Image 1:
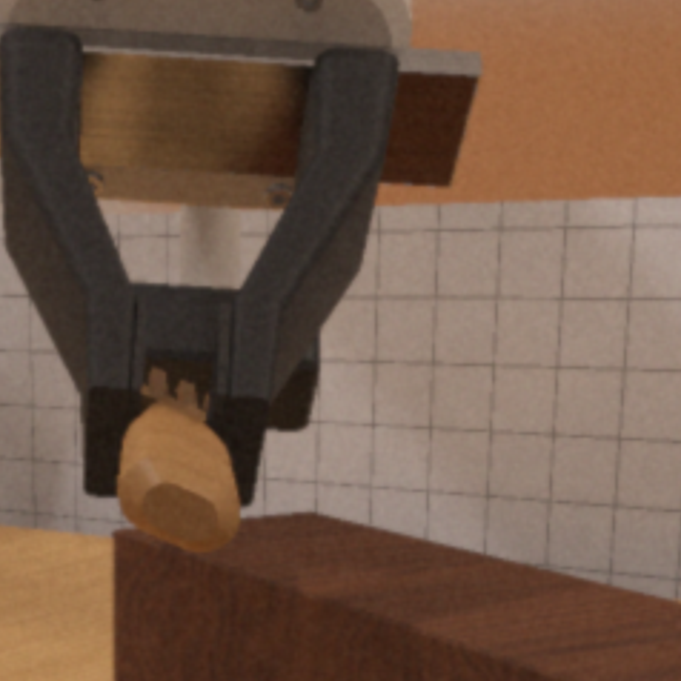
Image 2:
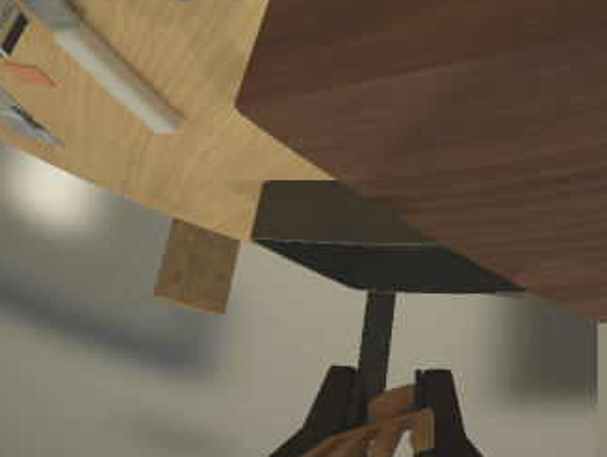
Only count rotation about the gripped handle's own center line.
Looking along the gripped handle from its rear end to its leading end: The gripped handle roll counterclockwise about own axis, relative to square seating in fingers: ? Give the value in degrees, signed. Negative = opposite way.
+20
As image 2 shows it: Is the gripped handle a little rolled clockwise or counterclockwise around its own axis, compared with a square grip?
Counterclockwise
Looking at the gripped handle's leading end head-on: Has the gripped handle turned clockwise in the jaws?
Yes
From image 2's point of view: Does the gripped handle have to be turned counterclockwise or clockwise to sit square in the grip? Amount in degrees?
Clockwise, 20°
